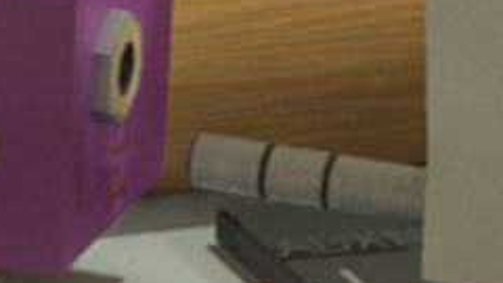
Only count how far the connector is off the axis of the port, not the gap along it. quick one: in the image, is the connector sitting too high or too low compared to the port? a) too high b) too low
b

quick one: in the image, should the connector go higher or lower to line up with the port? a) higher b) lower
a

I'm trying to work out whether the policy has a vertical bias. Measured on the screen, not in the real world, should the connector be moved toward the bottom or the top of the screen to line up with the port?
Top

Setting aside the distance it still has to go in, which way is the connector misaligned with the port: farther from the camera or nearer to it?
Farther
